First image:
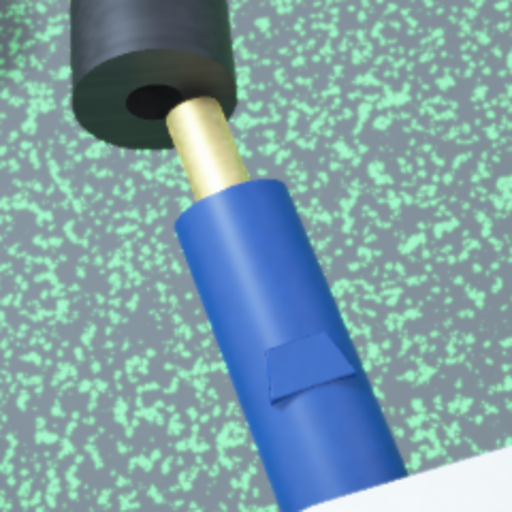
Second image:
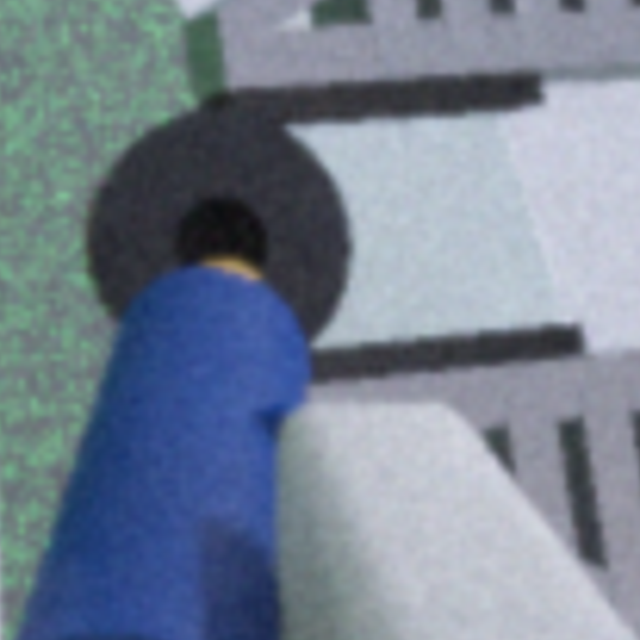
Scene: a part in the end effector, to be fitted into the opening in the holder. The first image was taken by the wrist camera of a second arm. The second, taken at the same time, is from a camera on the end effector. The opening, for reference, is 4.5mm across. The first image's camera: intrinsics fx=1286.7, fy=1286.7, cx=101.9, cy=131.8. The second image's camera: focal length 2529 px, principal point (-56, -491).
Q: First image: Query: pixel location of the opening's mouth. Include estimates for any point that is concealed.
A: (154, 102)
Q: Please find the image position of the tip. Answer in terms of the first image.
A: (191, 111)
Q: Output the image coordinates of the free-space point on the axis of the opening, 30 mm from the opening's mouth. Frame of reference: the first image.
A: (180, 486)
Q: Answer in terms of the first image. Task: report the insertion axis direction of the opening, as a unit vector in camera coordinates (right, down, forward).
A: [-0.03, -0.80, 0.59]
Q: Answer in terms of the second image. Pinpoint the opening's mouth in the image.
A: (221, 243)
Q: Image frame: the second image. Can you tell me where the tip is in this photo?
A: (223, 303)
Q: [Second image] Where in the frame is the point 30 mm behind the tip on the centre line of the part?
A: (165, 573)
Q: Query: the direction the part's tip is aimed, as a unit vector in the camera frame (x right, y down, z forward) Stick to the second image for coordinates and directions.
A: [0.18, -0.01, 0.98]
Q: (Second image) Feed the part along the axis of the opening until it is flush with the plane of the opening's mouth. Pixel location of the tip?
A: (222, 303)
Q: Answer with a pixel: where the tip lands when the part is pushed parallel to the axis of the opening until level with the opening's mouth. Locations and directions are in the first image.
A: (191, 103)
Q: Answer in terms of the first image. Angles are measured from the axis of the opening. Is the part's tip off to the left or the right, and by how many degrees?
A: The left, 15°
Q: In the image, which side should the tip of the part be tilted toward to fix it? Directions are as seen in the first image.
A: Right
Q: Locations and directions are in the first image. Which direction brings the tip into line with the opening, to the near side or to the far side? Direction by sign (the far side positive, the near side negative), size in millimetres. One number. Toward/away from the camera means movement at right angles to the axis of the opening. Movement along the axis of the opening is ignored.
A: -0.5
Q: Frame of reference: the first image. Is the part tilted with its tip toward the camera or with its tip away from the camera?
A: It's tilted 11° with its tip toward the camera.
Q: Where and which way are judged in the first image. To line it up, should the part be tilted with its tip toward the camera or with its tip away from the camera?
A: Tilt it 11° with its tip away from the camera.
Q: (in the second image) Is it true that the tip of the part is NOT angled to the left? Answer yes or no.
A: yes
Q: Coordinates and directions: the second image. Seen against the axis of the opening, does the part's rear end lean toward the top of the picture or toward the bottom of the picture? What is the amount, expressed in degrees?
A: Down, 17°
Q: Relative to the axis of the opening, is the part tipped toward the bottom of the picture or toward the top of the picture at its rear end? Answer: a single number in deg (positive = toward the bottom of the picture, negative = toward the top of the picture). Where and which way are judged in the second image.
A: 17
